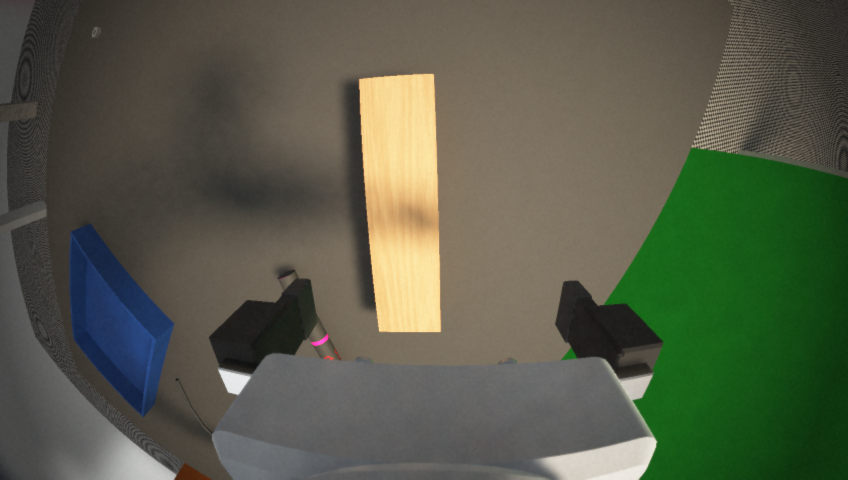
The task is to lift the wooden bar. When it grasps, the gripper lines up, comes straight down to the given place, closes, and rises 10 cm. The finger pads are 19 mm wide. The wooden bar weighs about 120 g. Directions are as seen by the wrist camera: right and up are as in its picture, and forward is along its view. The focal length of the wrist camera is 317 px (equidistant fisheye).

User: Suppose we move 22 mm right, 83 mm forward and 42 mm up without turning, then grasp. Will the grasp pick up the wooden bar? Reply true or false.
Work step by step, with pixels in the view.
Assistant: Open fingertips: [387, 216] and [539, 217]
Their height above the table: 14 mm
Way in: a finger hits the wooden bar at [382, 204].
Answer: false

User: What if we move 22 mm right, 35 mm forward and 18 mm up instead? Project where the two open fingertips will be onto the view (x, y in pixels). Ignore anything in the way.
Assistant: [376, 255] and [569, 255]
